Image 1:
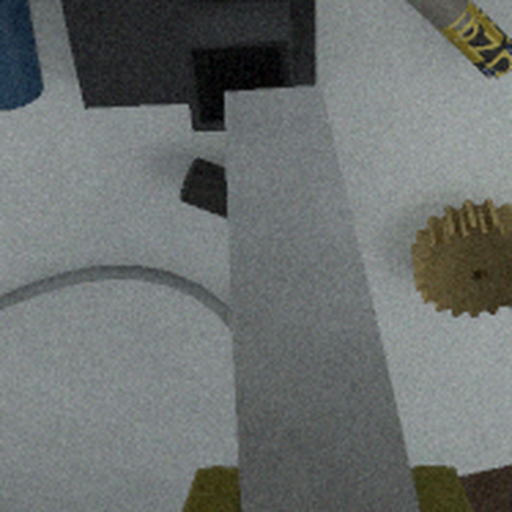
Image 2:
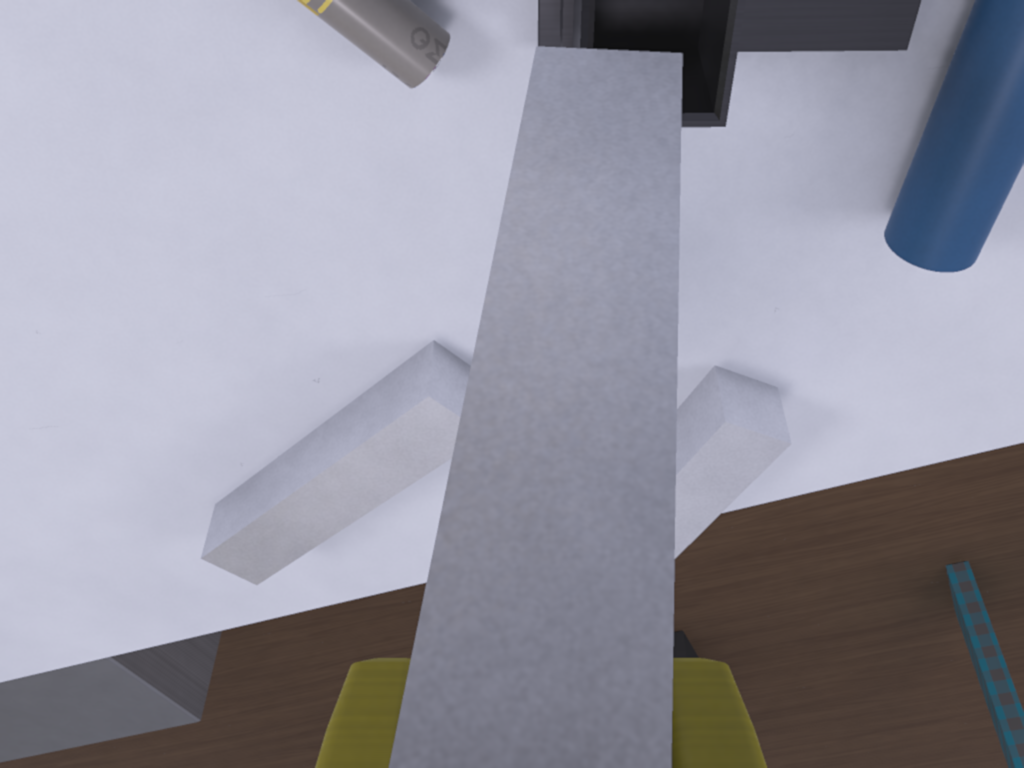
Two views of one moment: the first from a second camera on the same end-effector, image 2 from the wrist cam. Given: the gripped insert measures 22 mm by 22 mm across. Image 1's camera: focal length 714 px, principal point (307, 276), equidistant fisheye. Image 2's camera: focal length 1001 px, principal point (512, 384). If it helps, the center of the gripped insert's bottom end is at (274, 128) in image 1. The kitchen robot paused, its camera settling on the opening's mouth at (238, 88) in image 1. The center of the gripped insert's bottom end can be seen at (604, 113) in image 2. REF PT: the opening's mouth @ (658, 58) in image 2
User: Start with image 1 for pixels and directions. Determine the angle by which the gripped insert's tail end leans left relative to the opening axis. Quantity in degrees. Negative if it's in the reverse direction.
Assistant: -6
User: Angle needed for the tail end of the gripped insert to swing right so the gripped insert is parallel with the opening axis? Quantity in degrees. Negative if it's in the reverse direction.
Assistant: -6
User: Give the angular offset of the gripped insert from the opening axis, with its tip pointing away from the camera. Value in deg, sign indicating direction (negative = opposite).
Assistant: +3
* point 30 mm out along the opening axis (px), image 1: (227, 156)
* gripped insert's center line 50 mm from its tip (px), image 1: (293, 272)
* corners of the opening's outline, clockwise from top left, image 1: (191, 52), (279, 49), (282, 123), (200, 124)
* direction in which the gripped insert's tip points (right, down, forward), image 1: [-0.11, -0.69, 0.72]
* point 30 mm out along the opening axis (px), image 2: (676, 156)
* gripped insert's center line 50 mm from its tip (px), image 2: (581, 335)
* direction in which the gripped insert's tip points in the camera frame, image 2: [0.12, -0.74, 0.66]
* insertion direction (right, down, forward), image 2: [0.01, -0.72, 0.69]
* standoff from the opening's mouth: 18 mm
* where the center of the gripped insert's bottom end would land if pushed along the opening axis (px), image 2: (598, 56)
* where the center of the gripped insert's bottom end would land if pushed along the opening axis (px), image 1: (277, 89)
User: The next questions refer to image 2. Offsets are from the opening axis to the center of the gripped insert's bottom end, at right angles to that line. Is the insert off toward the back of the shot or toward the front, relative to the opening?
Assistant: Toward the front
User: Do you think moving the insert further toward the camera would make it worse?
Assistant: Yes
